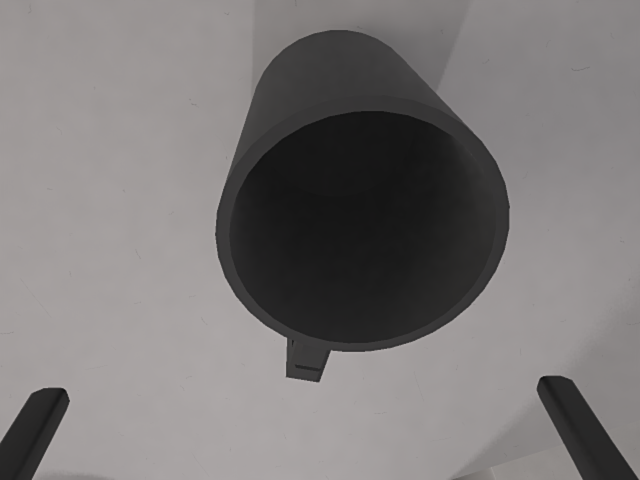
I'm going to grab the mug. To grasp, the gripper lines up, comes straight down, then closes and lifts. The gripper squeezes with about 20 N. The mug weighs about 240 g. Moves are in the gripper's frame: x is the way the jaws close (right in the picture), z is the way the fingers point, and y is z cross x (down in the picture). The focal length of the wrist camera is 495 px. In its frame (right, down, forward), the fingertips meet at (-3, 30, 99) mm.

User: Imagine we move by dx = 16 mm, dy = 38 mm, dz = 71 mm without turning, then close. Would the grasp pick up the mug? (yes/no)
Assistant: yes

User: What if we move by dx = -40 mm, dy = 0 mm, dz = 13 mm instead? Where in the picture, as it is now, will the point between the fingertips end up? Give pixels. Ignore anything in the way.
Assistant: (124, 349)

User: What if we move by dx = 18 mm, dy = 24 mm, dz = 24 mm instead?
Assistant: (372, 381)
